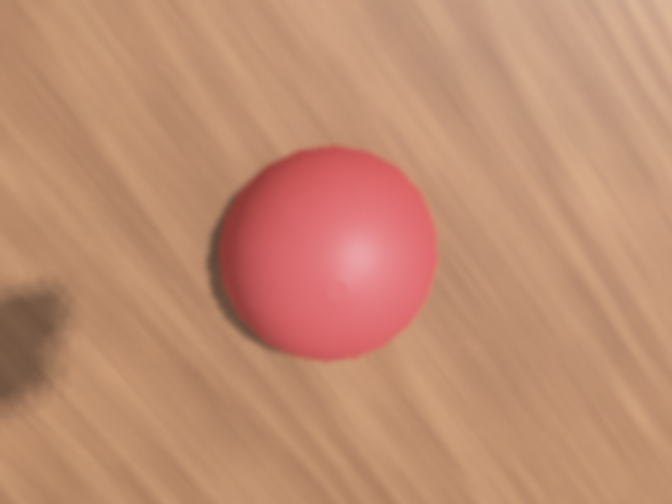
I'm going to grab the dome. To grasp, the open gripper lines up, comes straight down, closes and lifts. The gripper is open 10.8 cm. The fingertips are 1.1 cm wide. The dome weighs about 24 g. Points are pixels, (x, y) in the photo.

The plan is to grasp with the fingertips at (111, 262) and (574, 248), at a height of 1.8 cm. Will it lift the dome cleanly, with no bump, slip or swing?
No
